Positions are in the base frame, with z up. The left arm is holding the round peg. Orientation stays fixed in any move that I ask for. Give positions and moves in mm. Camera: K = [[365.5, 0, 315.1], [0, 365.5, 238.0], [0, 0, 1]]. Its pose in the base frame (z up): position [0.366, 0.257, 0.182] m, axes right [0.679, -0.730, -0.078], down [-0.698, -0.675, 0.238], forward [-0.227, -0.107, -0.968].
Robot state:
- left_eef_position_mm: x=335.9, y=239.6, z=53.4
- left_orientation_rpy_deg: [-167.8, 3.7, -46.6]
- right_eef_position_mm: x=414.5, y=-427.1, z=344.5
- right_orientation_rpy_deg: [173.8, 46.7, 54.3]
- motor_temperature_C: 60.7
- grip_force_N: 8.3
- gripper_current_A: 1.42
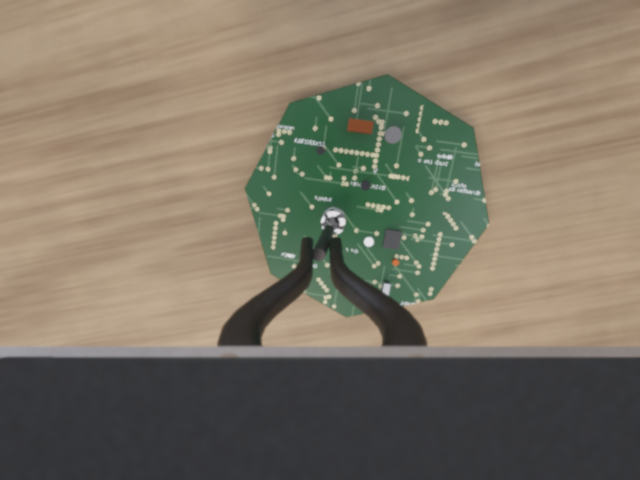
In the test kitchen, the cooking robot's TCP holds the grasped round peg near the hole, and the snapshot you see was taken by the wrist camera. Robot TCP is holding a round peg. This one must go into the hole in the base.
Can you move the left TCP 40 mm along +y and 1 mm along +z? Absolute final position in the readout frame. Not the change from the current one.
x=335.9, y=279.6, z=54.4
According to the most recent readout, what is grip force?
8.3 N
